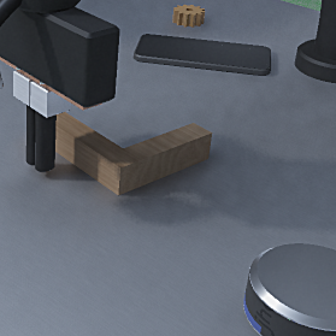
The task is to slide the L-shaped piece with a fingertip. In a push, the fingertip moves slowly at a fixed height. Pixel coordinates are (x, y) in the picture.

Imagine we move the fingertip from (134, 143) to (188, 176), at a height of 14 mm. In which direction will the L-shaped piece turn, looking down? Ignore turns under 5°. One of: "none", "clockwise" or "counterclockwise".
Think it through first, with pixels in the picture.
In the picture, it goes mostly right.
The center of mass is at (112, 148).
The push's line passes above the center of mass.
Pushing right, above the center of mass, turns it clockwise.
Answer: clockwise
